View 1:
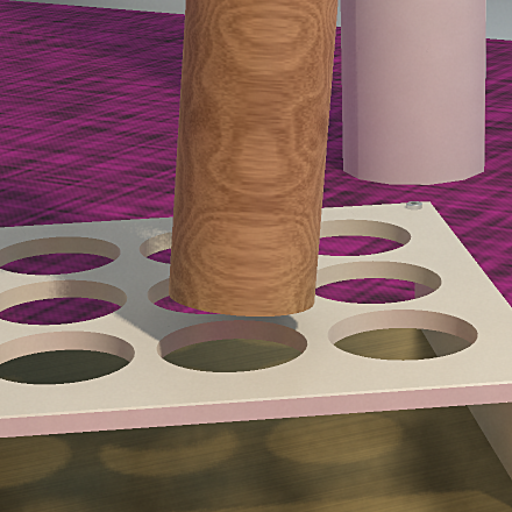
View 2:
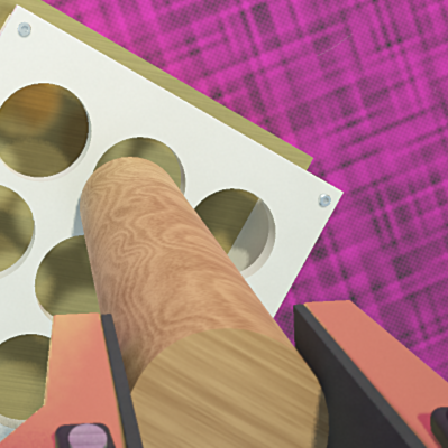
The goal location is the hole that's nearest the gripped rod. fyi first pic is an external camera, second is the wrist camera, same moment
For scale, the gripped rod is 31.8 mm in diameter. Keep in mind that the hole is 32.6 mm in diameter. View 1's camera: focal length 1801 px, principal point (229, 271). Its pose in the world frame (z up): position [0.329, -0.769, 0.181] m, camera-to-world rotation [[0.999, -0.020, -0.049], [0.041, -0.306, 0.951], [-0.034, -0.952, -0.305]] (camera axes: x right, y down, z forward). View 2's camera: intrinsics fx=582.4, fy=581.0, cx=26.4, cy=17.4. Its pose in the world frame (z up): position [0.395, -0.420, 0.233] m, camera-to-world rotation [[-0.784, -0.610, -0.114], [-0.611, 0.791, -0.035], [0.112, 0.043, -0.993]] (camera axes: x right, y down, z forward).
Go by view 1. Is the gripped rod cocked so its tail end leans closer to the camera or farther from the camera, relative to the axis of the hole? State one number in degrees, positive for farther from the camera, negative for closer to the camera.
4
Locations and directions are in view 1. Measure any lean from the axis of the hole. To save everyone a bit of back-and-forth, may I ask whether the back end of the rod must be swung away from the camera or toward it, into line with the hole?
Toward
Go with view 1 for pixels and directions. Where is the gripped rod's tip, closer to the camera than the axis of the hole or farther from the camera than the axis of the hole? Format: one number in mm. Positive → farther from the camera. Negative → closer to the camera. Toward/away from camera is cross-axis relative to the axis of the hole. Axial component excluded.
6
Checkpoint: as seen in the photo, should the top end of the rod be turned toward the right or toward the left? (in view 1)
left
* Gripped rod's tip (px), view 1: (241, 297)
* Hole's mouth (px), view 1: (231, 345)
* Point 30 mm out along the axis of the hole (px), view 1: (227, 211)
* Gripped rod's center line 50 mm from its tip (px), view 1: (257, 67)
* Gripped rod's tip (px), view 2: (129, 206)
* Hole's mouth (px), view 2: (138, 185)
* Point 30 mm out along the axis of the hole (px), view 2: (171, 220)
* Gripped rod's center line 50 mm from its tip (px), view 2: (165, 286)
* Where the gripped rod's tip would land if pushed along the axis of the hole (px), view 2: (122, 196)
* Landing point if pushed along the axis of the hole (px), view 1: (242, 335)
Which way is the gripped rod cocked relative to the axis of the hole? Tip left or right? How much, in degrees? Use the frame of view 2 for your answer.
Right, 7 deg
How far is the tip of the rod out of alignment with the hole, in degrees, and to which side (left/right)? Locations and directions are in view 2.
7 degrees, right
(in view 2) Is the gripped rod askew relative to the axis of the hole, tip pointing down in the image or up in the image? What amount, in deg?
0 deg
